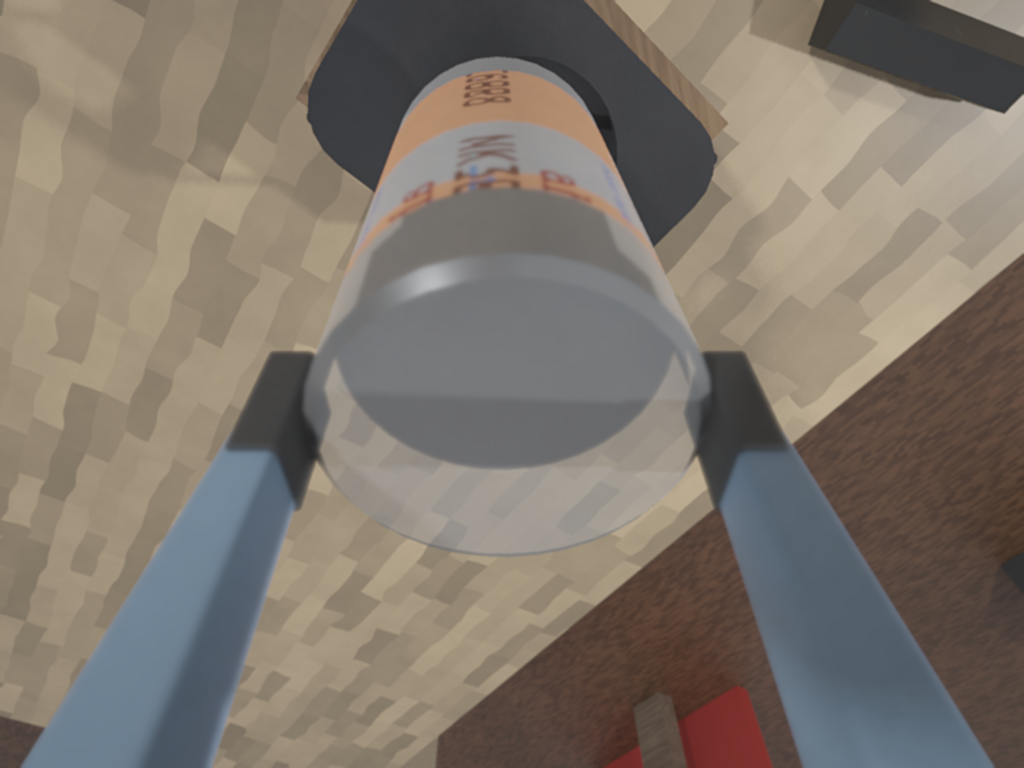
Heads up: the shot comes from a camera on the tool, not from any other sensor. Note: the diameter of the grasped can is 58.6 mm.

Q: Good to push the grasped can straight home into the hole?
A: No. Swing the grasped can's back end 4.8° up in the image, pivoting on its leading end. Shift the grasped can 8.0 mm right and 5.9 mm down in the image. Then slide it straight in.

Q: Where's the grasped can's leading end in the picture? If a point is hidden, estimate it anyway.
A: (498, 169)

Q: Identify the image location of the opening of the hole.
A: (523, 161)

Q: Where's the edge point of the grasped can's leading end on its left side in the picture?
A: (403, 170)

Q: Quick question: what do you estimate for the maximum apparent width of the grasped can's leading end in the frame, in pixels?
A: 192 px

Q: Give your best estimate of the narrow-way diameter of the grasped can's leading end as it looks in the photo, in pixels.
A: 190 px

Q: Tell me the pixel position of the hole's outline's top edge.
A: (525, 56)

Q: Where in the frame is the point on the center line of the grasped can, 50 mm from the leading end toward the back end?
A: (501, 250)

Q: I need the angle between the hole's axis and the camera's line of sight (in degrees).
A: 14.3°

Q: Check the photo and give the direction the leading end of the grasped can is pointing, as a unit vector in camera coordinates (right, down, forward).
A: [-0.03, -0.63, 0.77]

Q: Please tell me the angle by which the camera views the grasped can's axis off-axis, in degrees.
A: 19.7°

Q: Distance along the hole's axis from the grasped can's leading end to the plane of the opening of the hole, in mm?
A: Can't tell exactly from nearly end-on: roughly 18 to 41 mm. A look from the side would help.

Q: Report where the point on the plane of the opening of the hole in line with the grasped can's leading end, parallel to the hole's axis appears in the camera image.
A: (499, 142)
